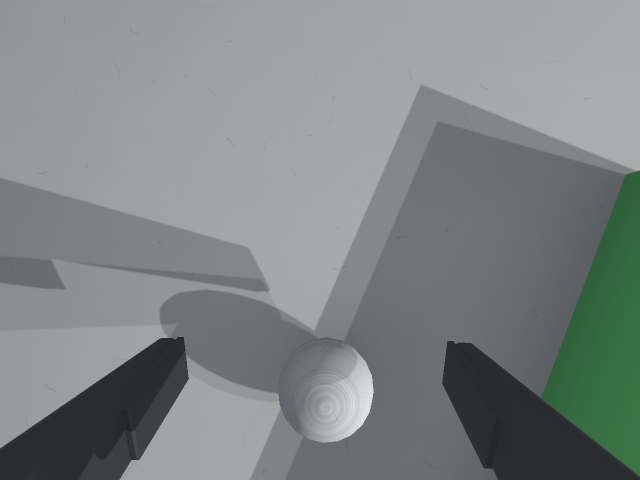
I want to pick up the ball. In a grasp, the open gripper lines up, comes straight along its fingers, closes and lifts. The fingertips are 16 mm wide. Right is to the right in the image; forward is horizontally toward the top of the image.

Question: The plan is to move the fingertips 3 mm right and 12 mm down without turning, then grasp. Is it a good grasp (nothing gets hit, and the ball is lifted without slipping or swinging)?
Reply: No

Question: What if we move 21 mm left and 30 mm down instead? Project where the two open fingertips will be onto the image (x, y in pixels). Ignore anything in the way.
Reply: [169, 337] and [368, 340]

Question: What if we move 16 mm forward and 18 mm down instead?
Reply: [208, 302] and [425, 305]

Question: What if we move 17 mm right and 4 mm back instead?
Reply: [236, 371] and [496, 376]

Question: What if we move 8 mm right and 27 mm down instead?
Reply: [235, 339] and [440, 342]

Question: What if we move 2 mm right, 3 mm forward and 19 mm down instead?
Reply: [214, 335] and [431, 339]

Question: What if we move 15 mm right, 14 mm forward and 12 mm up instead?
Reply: [222, 321] and [511, 325]
